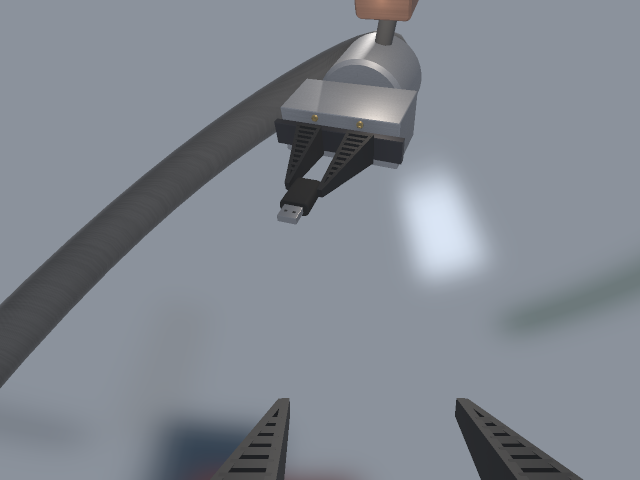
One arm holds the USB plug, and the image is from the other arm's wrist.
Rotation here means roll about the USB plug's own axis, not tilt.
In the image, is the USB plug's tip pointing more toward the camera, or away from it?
toward
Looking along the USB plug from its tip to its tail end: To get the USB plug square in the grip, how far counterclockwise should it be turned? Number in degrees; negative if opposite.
+1
